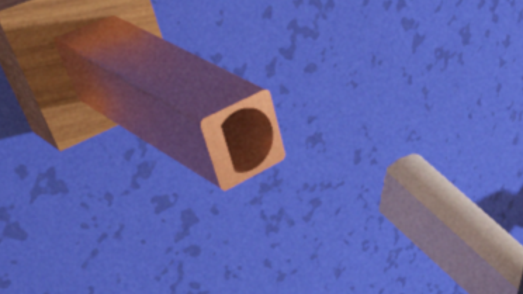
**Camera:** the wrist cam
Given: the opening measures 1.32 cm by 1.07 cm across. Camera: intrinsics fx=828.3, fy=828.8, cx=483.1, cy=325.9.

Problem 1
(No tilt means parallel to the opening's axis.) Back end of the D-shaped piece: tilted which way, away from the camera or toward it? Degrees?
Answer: Away from the camera, 15.5°

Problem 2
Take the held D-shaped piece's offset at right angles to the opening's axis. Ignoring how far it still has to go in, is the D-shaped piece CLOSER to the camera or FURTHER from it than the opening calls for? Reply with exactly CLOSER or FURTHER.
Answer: CLOSER

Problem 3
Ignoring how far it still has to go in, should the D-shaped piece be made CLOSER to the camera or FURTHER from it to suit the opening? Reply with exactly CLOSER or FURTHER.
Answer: FURTHER

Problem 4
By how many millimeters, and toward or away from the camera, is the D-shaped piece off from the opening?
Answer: 4.3 mm toward the camera.

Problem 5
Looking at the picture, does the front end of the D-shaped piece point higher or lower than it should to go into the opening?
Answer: higher

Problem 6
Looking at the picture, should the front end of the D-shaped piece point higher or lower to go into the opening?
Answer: lower

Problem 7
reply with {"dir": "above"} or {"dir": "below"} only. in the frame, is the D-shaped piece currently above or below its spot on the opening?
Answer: {"dir": "above"}

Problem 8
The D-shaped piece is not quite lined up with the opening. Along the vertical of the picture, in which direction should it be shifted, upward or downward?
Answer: Downward

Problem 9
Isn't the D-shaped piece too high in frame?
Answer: Yes
